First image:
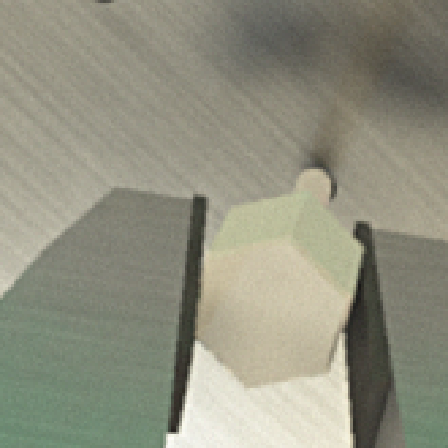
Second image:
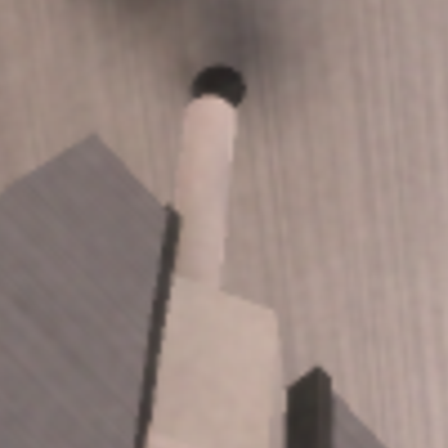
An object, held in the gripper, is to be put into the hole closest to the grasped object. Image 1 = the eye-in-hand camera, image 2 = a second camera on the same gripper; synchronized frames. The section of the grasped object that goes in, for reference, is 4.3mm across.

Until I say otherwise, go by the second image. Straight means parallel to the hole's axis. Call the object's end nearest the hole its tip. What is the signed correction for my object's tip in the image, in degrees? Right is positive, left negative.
-8°
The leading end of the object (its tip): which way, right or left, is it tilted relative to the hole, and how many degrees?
Right, 8°
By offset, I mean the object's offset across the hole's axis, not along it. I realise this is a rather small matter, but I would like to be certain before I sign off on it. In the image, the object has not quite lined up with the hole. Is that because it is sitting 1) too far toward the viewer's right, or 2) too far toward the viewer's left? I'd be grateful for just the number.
2
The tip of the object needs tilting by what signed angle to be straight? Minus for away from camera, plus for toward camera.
-6°
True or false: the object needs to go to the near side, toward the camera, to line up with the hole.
True
